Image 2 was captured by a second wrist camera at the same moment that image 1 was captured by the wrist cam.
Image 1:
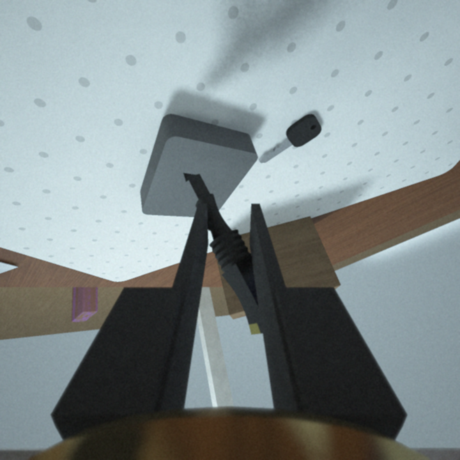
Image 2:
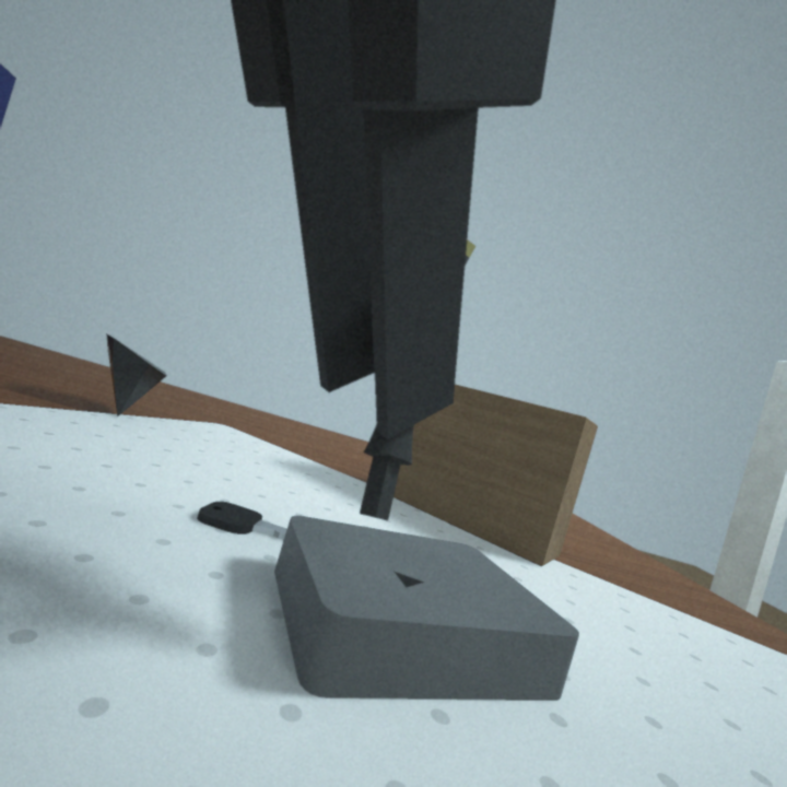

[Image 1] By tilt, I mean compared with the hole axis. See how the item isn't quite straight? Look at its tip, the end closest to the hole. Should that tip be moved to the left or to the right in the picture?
Right
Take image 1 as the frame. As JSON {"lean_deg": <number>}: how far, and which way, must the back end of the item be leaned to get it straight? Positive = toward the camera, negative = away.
{"lean_deg": 11}
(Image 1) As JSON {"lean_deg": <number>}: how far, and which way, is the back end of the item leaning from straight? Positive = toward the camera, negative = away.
{"lean_deg": -11}
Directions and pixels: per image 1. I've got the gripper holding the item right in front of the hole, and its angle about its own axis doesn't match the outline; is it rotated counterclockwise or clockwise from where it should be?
It's rotated 10° counterclockwise from where it should be.
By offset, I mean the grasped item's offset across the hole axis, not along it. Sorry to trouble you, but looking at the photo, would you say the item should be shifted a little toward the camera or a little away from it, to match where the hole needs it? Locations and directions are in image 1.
away
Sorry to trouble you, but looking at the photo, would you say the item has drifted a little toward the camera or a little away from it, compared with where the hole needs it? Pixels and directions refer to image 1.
toward
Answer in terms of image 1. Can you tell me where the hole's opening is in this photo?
(188, 176)
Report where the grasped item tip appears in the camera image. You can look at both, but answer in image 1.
(192, 177)
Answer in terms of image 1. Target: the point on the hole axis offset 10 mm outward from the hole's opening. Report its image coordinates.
(191, 189)
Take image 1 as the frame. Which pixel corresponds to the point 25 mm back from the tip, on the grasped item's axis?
(212, 216)
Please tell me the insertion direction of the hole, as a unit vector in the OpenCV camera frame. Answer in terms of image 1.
[-0.24, -0.87, 0.44]
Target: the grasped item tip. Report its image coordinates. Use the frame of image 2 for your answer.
(374, 517)
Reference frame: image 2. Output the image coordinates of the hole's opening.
(408, 580)
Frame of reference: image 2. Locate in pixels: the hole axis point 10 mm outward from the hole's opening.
(418, 545)
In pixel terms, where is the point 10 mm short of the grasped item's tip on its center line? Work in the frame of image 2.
(383, 477)
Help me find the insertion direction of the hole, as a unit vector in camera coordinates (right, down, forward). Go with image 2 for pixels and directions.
[-0.29, 0.96, -0.01]
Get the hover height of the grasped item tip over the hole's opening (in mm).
18 mm
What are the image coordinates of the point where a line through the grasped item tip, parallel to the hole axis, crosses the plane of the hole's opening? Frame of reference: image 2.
(353, 586)
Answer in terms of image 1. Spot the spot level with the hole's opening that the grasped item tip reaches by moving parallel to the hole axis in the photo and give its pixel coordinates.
(187, 153)
